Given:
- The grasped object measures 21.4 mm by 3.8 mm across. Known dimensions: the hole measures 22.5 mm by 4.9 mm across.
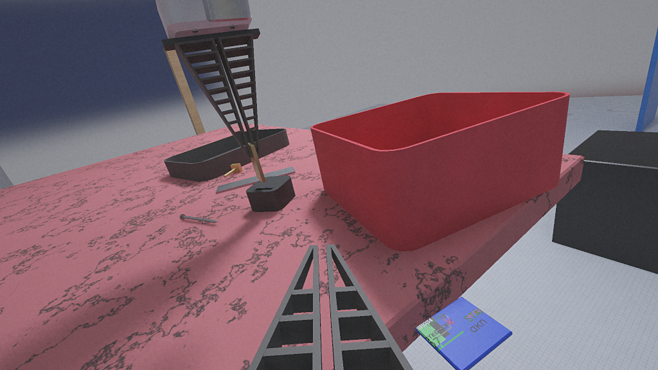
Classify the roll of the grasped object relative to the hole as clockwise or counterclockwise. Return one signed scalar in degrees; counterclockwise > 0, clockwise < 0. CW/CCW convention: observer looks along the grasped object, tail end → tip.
-41

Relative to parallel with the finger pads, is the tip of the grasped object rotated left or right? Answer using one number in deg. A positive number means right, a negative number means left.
2

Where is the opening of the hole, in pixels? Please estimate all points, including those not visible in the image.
[263, 188]

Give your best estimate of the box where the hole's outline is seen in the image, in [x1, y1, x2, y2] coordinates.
[254, 187, 273, 190]

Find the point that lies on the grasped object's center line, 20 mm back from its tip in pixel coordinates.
[256, 163]

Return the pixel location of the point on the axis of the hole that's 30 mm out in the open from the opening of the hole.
[256, 163]

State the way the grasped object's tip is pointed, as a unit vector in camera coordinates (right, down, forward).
[0.21, 0.90, 0.38]

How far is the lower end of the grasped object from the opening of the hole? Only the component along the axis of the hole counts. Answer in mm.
10.1 mm

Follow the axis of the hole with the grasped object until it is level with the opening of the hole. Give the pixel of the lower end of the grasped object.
[264, 188]

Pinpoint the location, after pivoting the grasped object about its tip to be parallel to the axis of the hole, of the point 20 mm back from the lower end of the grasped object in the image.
[256, 163]
